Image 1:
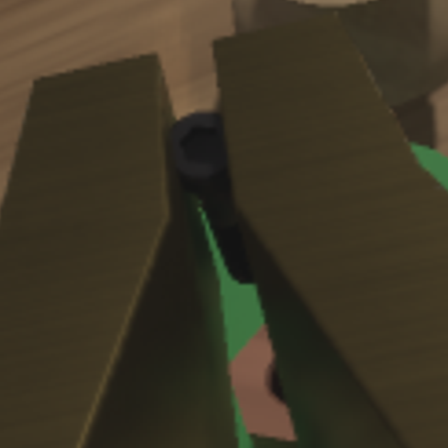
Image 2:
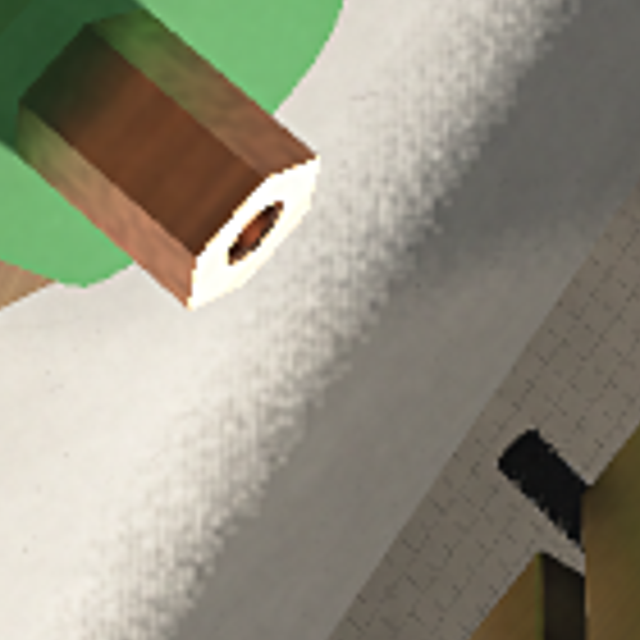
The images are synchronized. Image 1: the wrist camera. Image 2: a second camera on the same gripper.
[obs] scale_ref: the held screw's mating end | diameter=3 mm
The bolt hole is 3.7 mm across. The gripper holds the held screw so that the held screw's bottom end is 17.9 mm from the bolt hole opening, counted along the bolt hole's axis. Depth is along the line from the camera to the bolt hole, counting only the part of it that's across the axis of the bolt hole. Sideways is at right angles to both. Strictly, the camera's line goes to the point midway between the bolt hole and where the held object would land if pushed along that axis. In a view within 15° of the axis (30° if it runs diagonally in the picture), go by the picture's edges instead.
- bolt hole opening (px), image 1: (292,378)
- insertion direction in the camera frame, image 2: [-0.75, -0.60, 0.26]
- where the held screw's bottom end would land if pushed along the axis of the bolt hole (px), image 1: (288,365)
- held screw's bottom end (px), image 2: (515,447)
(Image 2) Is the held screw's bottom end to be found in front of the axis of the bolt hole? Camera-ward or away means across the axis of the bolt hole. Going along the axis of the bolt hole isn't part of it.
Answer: no
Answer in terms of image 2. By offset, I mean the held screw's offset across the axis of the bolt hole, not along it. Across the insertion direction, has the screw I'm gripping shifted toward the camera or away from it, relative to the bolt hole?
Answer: It has shifted away from the camera.
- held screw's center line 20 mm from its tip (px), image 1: (204,151)
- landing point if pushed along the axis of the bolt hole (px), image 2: (265,228)
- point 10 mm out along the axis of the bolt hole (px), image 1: (270,325)
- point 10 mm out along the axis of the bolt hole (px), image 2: (393,354)
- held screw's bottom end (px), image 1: (247,264)
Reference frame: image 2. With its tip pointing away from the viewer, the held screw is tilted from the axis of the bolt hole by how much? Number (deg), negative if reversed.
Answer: 5
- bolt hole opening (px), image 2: (254,233)
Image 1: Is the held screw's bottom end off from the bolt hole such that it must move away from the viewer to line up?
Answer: no
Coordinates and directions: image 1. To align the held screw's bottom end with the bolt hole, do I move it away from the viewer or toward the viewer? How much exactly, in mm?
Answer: toward, 1.1 mm
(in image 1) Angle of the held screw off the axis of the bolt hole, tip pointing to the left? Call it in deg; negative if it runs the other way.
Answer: 0
